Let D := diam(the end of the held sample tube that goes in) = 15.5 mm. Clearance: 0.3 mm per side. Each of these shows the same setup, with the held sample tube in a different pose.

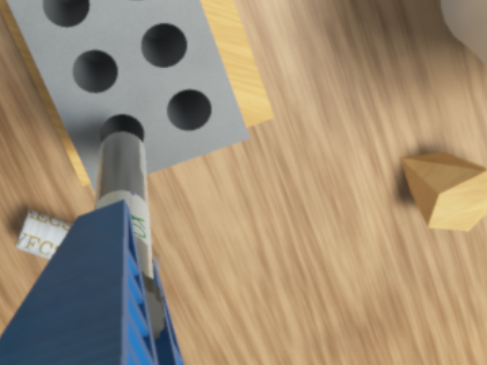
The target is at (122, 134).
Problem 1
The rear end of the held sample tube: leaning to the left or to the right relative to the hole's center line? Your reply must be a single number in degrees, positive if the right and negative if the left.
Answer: 0.0
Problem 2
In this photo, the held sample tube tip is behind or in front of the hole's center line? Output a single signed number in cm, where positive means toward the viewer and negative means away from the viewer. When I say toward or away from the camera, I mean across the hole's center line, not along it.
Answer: 0.00

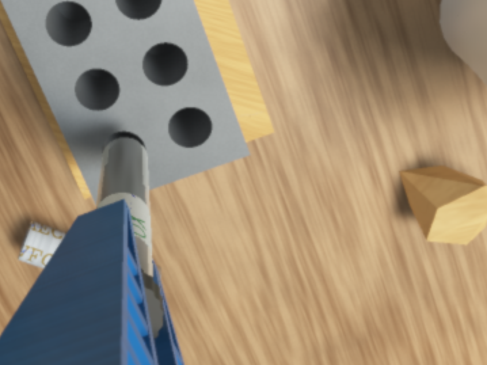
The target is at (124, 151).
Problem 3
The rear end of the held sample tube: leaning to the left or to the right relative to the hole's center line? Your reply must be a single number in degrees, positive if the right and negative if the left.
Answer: -0.7
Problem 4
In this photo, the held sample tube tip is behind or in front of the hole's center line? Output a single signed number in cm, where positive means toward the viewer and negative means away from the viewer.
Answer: +0.48

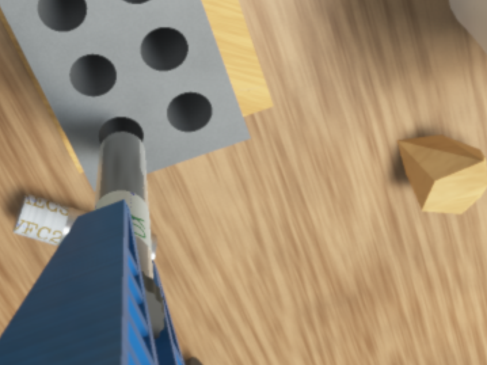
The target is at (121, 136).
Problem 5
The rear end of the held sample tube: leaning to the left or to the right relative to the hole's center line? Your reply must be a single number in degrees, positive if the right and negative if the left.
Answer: -1.0
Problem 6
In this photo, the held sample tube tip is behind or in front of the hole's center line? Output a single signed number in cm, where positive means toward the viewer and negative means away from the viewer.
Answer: +0.01

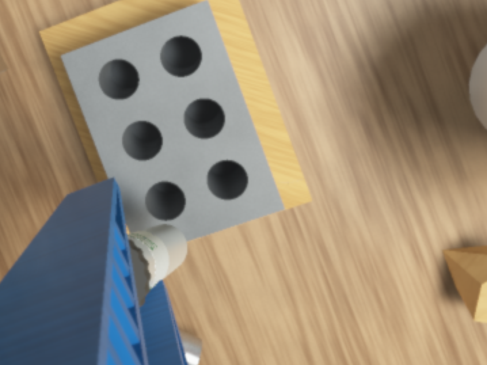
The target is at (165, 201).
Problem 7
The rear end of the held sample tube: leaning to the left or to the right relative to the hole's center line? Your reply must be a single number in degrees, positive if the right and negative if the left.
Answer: -8.8
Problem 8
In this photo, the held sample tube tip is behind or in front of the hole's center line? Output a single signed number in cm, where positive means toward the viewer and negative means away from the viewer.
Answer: -0.60

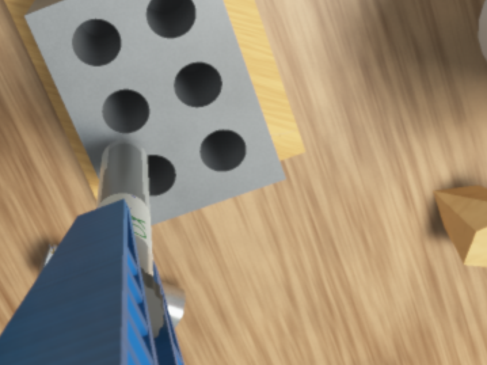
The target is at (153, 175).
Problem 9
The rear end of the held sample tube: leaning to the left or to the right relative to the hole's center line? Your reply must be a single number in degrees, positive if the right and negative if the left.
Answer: -0.6
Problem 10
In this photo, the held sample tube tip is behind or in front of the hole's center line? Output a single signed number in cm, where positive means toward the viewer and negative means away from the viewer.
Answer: +0.76

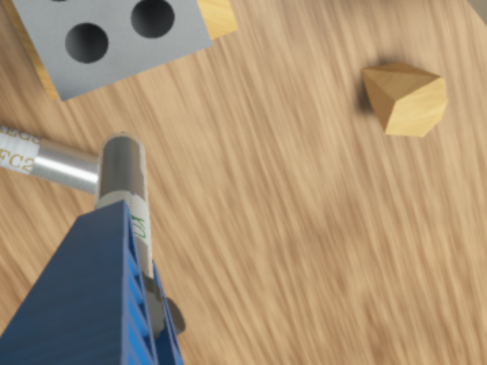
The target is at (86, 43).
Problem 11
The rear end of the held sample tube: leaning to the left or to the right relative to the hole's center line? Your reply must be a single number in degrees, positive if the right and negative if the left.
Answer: -2.2
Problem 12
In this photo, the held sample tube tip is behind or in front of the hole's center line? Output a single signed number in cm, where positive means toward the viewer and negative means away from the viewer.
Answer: -2.81

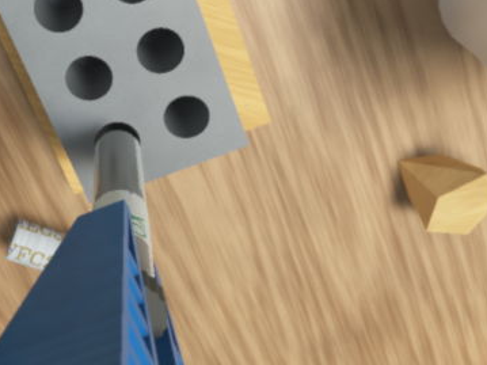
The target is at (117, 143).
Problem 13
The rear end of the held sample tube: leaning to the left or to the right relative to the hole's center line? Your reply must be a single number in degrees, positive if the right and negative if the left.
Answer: -0.2
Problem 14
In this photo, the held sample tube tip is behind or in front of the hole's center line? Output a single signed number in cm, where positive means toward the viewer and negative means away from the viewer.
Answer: 0.00

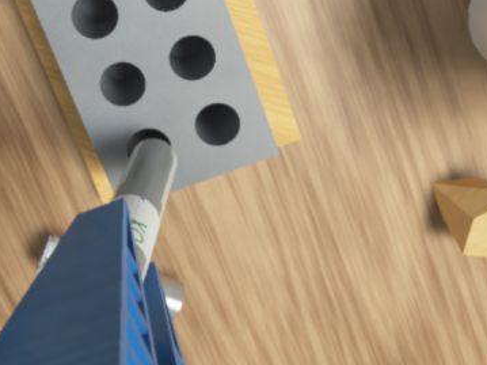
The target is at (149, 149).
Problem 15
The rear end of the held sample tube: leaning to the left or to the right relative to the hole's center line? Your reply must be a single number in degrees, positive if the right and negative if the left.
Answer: -10.4
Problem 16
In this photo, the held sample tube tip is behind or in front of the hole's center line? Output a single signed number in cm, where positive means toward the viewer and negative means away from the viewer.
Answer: +0.05
